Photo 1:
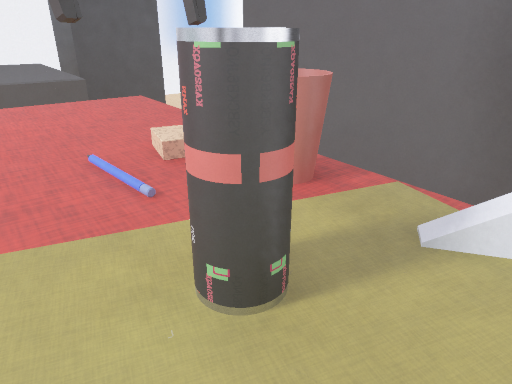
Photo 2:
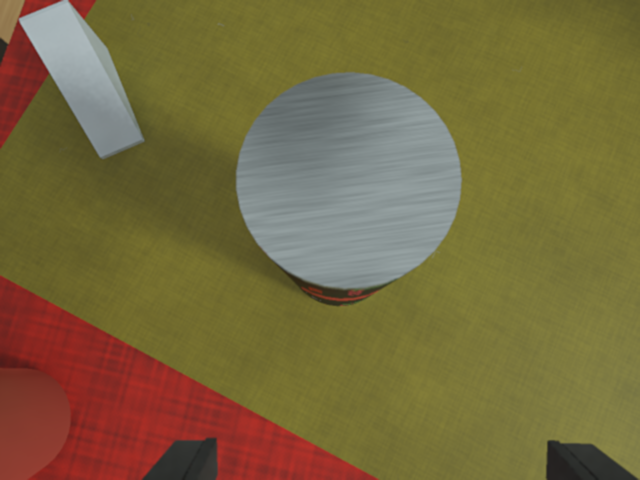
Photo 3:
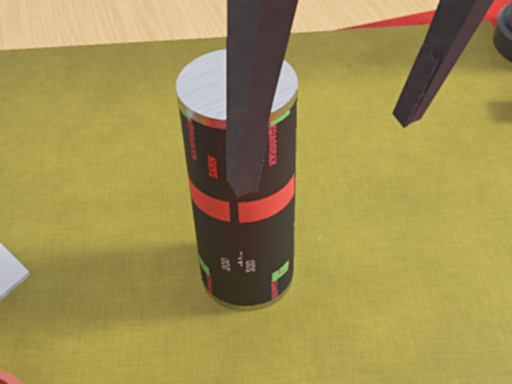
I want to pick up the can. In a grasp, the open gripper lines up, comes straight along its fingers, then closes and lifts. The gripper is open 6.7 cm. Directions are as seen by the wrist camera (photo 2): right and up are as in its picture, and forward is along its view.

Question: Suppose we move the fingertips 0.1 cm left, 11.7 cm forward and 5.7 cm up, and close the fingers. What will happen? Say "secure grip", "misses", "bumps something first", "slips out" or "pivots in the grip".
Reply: secure grip

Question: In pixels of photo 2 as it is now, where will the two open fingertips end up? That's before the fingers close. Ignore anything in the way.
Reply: (273, 212) and (418, 212)

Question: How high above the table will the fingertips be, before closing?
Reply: 3.2 cm

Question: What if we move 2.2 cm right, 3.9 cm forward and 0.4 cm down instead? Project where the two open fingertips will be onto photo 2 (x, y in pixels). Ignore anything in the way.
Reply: (323, 406) and (554, 407)

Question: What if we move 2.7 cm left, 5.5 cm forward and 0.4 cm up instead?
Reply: (174, 363) and (378, 364)
